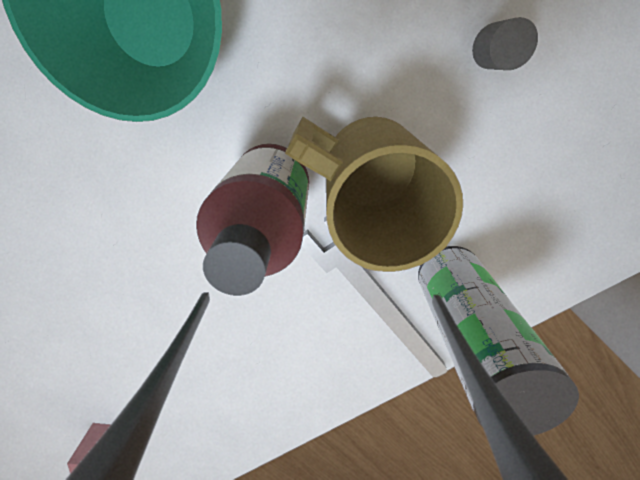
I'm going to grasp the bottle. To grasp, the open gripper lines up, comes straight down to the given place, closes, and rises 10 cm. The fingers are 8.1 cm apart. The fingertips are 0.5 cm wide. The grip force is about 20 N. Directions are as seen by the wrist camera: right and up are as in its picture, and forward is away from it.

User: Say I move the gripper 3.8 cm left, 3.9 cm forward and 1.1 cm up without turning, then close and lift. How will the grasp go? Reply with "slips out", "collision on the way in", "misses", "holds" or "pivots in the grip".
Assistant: holds
